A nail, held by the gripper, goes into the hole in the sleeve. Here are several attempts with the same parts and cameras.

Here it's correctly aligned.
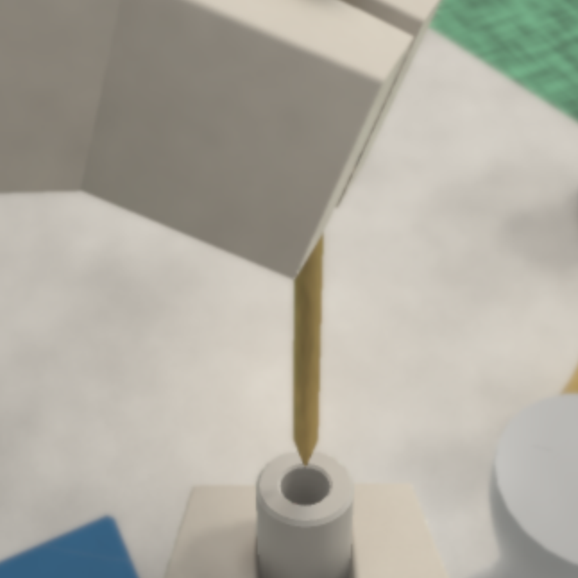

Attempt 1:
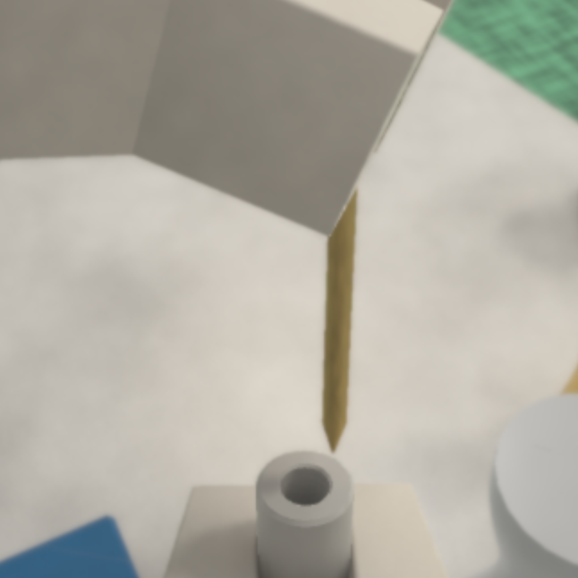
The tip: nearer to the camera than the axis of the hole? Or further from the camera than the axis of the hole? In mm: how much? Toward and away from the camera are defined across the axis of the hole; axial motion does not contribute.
Further, 1.7 mm

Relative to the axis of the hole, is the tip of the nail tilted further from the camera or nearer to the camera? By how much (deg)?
Nearer, 8.3°
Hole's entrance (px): (305, 484)
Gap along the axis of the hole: 2.7 mm

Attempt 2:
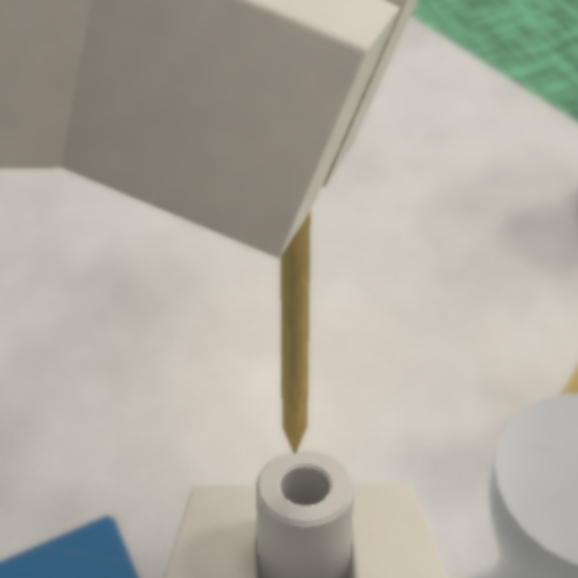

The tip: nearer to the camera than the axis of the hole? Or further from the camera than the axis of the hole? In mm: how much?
Nearer, 0.2 mm

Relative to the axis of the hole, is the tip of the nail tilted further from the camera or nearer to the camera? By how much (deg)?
0.0°
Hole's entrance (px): (305, 484)
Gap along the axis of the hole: 4.6 mm

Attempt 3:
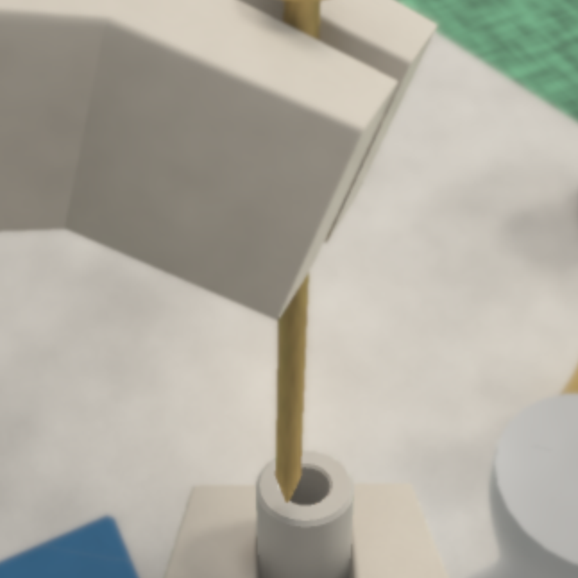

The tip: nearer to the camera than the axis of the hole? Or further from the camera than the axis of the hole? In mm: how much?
Nearer, 2.8 mm

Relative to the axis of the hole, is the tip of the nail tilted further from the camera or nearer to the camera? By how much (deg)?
Nearer, 1.5°
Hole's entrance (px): (305, 484)
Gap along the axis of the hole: 0.7 mm

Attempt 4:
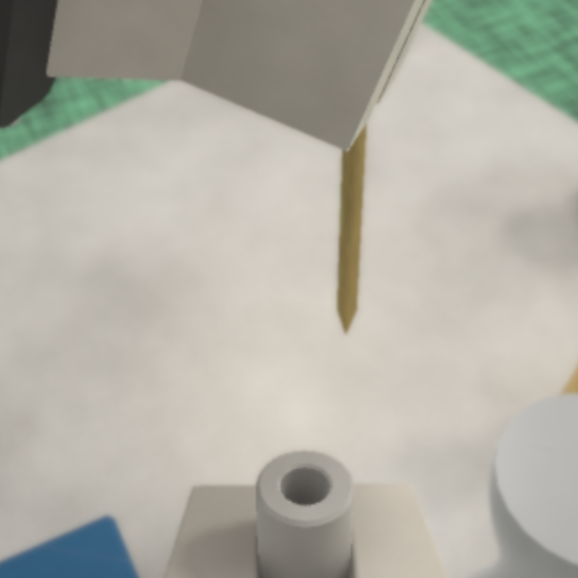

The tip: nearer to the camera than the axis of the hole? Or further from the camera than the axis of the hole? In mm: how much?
Further, 20.9 mm

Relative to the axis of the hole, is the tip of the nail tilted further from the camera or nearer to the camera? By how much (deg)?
Further, 0.6°
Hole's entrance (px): (305, 484)
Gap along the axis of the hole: 1.5 mm

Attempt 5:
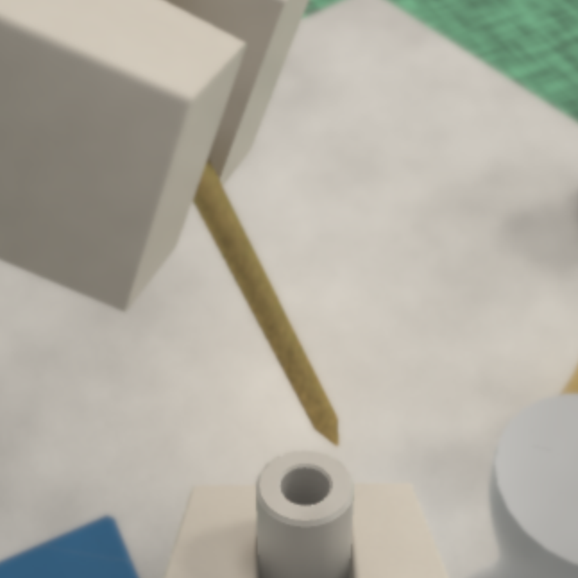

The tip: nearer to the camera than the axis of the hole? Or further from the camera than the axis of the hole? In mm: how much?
Nearer, 0.8 mm

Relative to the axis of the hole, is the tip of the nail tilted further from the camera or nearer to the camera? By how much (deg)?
Further, 6.6°
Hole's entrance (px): (305, 484)
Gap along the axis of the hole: 6.3 mm
